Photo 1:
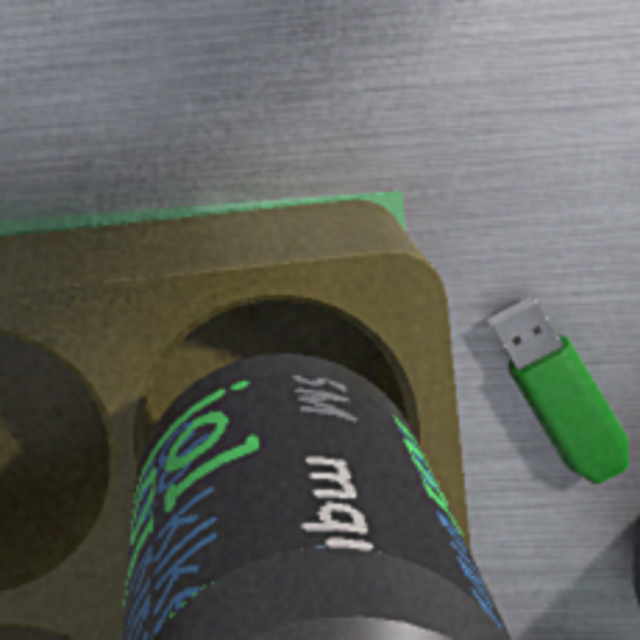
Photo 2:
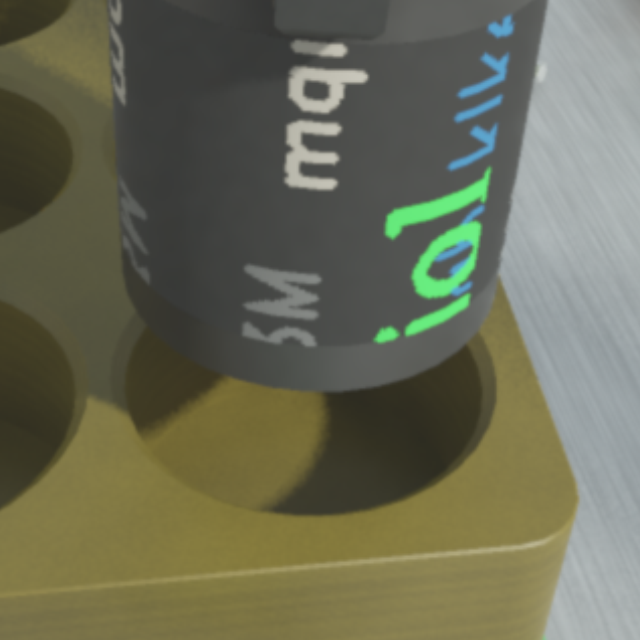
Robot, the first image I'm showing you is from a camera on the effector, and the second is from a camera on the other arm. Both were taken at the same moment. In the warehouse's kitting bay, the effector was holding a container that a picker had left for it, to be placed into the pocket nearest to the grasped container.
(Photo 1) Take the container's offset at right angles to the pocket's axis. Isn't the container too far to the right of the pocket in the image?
No

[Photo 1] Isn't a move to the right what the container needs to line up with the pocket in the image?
Yes

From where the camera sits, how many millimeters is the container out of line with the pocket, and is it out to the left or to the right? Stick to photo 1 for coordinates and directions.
1.4 mm, to the left
